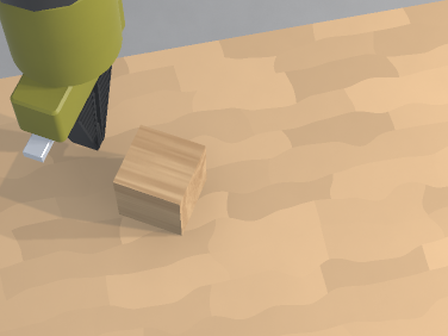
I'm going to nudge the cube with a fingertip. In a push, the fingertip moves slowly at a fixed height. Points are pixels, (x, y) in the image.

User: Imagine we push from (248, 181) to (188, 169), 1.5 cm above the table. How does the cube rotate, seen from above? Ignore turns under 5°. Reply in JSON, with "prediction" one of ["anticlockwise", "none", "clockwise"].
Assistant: {"prediction": "anticlockwise"}

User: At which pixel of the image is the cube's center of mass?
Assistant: (161, 180)
